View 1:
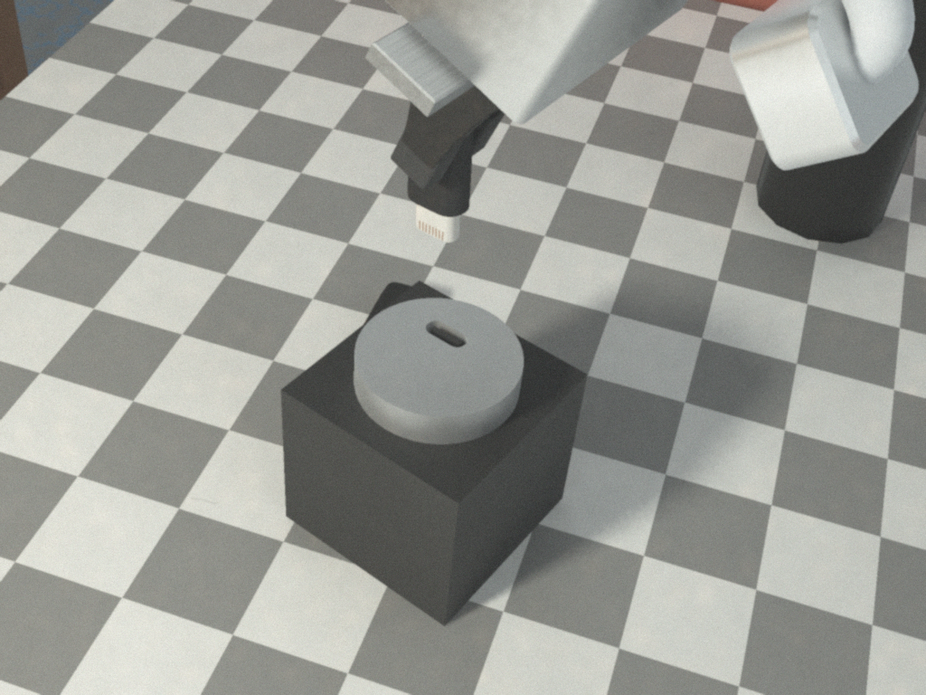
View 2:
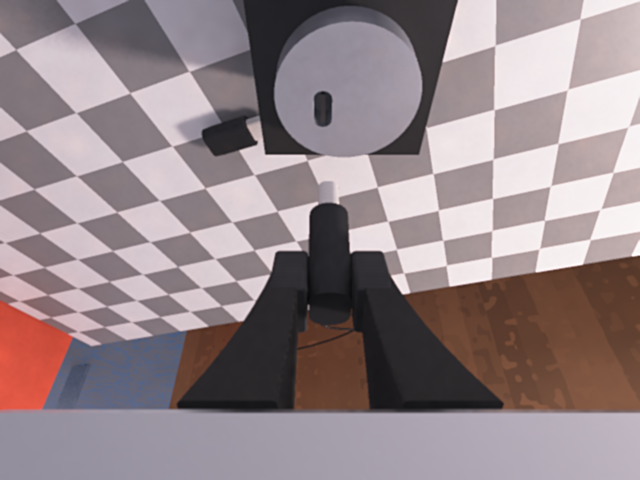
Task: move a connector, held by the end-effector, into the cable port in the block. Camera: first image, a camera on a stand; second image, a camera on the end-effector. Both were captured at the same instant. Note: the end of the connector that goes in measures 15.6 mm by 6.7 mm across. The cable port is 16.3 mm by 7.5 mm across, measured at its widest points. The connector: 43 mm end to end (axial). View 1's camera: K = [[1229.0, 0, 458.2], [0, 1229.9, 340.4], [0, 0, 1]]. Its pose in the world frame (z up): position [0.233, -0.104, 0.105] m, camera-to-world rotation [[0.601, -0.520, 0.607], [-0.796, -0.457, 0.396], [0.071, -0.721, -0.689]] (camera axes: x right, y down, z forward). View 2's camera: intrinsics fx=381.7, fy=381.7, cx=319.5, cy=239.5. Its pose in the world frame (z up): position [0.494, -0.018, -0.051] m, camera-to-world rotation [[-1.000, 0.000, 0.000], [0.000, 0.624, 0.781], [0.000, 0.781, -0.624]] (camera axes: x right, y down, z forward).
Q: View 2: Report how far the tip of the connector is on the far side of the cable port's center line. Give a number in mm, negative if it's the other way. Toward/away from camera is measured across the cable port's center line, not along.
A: 6.1
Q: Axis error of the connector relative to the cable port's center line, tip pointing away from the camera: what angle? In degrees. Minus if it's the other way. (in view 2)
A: -2
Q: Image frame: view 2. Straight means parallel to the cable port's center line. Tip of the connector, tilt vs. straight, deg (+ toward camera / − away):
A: 2°
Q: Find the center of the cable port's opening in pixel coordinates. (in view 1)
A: (446, 333)
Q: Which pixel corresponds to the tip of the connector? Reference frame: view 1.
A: (437, 231)
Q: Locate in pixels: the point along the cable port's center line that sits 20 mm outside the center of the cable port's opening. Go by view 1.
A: (450, 290)
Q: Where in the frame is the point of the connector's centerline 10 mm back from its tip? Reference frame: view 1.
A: (438, 206)
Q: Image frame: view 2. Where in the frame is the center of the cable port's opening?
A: (322, 109)
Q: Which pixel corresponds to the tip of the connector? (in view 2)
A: (327, 196)
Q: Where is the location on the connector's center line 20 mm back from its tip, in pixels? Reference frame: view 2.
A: (328, 242)
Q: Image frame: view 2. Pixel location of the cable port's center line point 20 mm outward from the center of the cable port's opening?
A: (323, 140)
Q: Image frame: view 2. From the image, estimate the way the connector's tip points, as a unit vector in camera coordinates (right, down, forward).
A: [0.00, -0.81, 0.59]
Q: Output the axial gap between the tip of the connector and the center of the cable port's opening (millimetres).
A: 43.6
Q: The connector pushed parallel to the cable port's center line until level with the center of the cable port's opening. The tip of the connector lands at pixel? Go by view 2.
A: (326, 122)
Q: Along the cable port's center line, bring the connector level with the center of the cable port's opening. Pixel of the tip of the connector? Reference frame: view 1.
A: (430, 328)
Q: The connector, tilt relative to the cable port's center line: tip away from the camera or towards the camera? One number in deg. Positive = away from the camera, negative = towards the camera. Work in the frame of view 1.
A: -1
